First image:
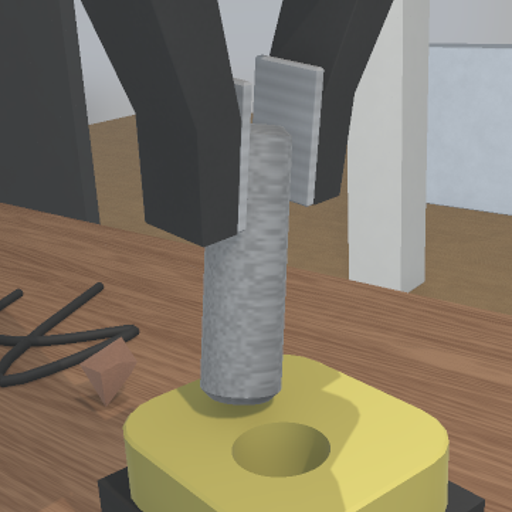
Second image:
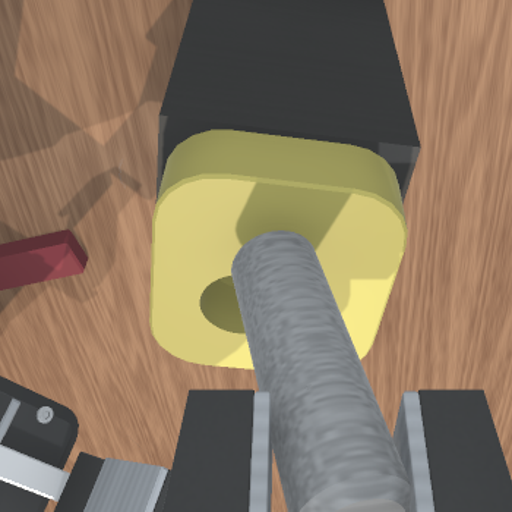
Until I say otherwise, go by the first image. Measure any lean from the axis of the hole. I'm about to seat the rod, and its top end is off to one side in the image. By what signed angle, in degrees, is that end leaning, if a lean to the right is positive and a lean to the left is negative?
5°

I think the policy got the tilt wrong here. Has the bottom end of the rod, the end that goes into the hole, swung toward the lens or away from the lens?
toward

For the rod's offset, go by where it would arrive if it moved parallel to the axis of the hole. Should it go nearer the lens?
Yes

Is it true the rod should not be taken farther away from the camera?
Yes

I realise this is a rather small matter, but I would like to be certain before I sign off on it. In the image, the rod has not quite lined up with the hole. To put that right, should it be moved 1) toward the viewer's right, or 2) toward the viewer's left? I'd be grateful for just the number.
1
